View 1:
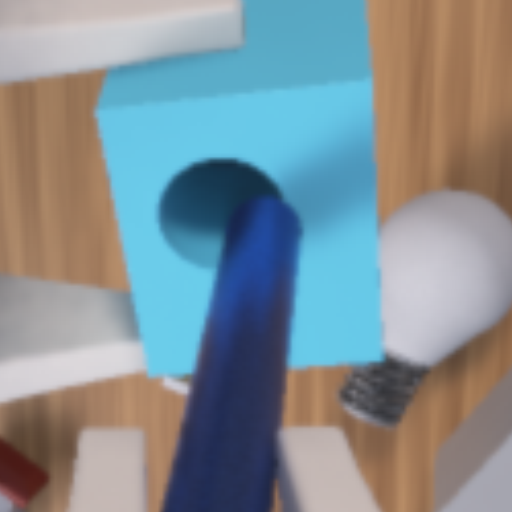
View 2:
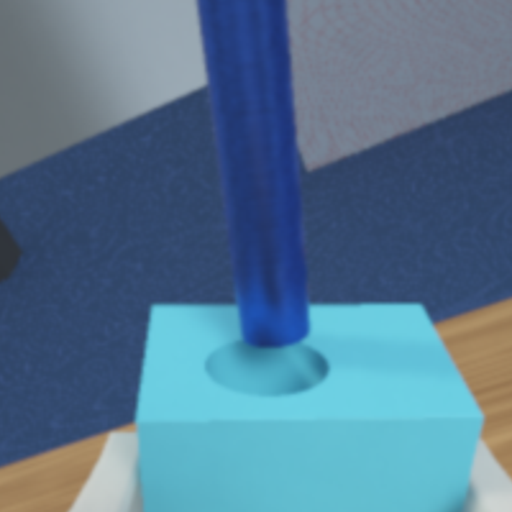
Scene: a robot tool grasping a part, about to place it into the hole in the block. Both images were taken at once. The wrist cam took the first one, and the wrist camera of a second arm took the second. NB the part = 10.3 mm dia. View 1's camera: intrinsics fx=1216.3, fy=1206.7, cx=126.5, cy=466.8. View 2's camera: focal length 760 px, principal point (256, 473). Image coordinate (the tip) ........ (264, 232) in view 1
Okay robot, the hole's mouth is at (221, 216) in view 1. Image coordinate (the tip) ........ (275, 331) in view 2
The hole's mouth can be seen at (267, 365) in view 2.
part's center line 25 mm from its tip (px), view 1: (249, 317)
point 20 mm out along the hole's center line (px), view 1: (213, 298)
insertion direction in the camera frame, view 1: [0.11, -0.67, 0.74]
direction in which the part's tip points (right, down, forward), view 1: [0.16, -0.57, 0.81]
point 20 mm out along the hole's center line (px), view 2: (271, 223)
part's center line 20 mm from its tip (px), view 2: (261, 192)
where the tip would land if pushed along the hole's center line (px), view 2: (275, 346)
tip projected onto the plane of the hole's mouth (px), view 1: (264, 222)
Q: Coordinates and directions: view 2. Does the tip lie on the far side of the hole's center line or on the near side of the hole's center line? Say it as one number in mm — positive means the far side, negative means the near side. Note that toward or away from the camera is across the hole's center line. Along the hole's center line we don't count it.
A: 6
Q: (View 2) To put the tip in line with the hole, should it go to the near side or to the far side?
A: near side
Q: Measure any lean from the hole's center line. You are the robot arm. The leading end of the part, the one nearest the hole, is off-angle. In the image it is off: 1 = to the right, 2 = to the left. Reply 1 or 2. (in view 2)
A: 1
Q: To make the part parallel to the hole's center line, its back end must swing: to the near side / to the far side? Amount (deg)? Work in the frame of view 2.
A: far side, 2.2 degrees
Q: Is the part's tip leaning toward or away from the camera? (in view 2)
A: It's leaning away from the camera.
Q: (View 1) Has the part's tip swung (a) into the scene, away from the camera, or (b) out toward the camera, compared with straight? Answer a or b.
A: a
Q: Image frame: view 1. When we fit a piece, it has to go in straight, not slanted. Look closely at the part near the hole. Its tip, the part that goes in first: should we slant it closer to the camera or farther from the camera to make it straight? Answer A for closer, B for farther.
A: A
